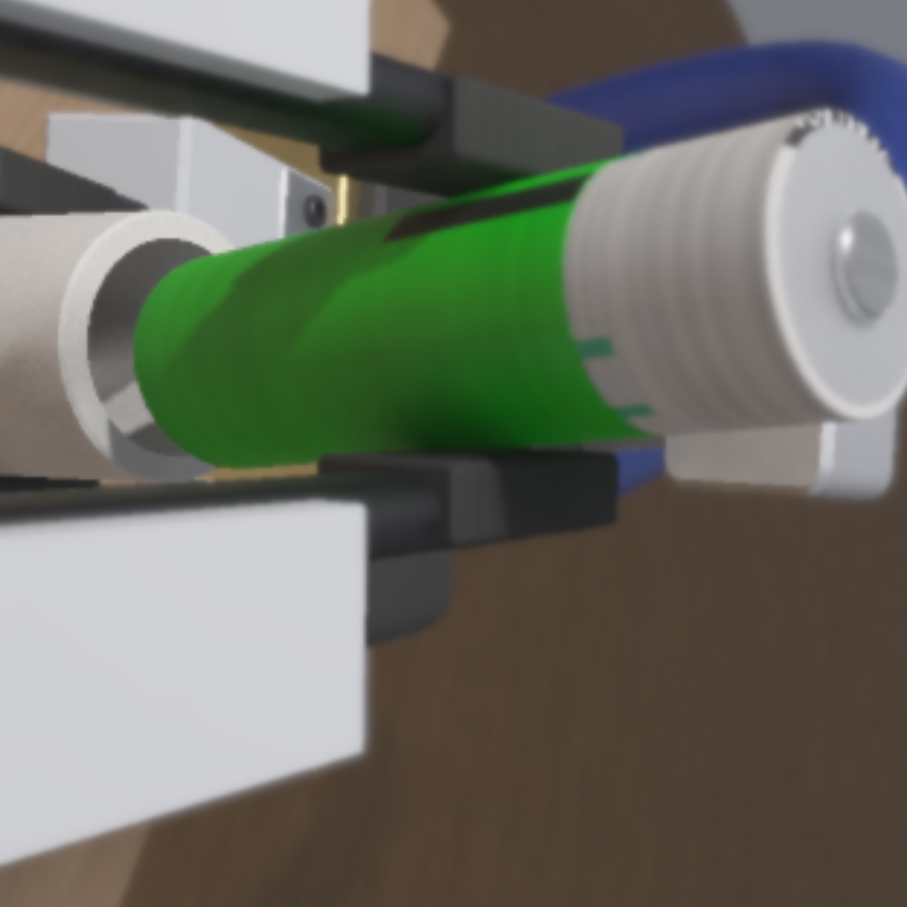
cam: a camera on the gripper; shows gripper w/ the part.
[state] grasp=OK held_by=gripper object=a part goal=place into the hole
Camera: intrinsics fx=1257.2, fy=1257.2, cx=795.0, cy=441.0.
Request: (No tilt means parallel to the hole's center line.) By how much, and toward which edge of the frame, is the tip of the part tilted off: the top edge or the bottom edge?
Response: 5.8° toward the bottom edge
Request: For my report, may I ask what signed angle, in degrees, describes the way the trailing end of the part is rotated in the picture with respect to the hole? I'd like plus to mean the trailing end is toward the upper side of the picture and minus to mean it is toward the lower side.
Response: +5.8°
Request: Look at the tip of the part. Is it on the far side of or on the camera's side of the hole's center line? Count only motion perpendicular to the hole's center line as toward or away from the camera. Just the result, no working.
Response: camera's side
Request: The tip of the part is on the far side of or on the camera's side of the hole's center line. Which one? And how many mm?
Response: camera's side, 1.5 mm
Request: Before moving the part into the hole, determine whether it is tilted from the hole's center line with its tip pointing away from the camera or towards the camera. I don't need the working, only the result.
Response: away
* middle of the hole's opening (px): (179,347)
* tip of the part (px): (236,362)
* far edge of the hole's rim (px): (257,349)
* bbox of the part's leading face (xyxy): [131, 255, 327, 469]
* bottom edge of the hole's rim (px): (182,456)
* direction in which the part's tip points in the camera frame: [-0.84, 0.06, 0.54]
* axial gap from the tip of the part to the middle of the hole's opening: 8.5 mm
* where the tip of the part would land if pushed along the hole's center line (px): (167,362)
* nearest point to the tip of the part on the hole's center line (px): (247,348)
